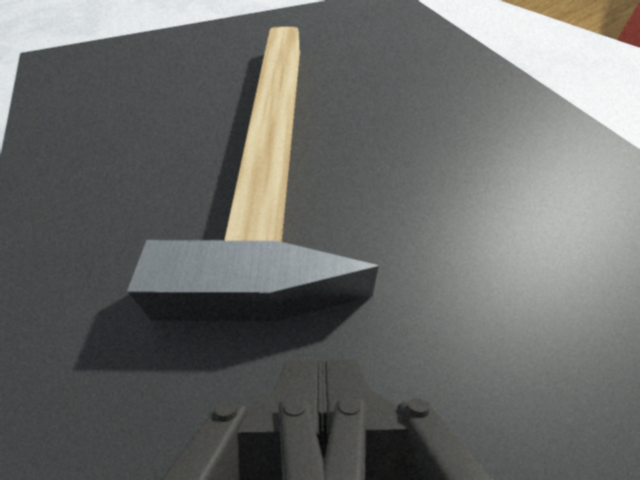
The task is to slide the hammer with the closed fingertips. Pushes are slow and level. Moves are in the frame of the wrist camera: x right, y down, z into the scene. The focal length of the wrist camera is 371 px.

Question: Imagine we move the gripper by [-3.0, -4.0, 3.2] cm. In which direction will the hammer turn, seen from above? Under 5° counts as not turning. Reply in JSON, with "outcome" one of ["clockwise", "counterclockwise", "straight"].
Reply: {"outcome": "straight"}

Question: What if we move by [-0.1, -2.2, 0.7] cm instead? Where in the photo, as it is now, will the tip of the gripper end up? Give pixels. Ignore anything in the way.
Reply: [318, 306]
